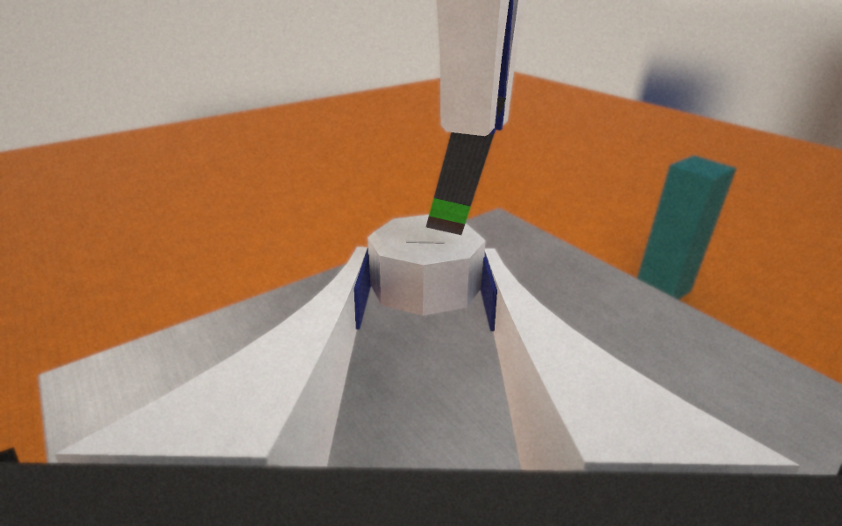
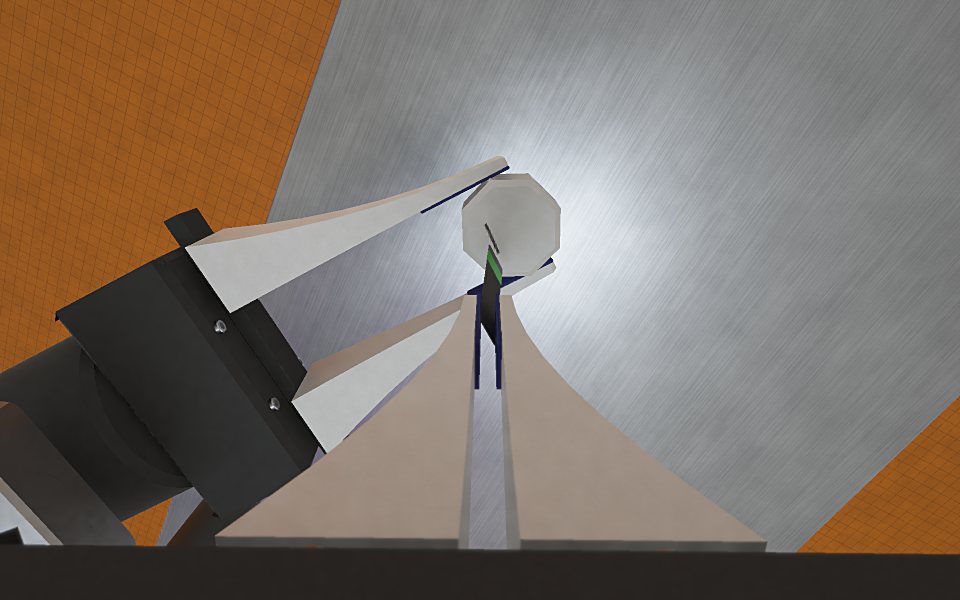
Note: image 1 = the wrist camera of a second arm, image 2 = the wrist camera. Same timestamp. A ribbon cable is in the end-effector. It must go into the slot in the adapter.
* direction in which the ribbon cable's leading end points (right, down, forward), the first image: [-0.21, 0.78, 0.59]
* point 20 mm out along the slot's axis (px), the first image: (425, 177)
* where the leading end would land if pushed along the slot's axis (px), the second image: (495, 254)
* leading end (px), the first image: (443, 231)
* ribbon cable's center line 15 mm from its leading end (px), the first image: (456, 186)
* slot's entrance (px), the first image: (425, 242)
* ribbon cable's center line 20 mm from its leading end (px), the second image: (491, 289)
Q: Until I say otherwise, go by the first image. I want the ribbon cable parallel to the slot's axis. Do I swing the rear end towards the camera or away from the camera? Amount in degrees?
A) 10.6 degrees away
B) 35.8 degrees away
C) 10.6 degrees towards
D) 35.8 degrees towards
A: A
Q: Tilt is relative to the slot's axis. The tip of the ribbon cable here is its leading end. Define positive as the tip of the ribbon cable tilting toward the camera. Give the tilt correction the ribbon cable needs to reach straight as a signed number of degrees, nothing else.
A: 10.6
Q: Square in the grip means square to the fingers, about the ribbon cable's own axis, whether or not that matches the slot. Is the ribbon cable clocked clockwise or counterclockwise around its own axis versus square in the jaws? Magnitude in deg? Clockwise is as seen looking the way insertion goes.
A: 25.0 degrees counterclockwise
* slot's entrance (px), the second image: (492, 239)
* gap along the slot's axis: 4.2 mm
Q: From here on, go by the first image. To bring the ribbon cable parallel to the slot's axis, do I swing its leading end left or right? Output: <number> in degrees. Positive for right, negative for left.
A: 12.4
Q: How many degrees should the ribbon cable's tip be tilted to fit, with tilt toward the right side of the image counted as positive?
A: 12.4°
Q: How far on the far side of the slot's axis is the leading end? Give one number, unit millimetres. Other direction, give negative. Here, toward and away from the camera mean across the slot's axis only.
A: -1.1
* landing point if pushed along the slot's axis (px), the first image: (443, 244)
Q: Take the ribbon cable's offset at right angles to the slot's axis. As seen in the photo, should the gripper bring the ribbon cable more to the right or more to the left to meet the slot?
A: It should bring it more to the left.
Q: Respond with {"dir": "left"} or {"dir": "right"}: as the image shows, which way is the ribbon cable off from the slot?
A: {"dir": "right"}
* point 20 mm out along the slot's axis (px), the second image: (492, 253)
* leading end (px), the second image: (495, 257)
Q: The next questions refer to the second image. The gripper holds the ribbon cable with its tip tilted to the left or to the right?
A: The tip is tilted to the right.
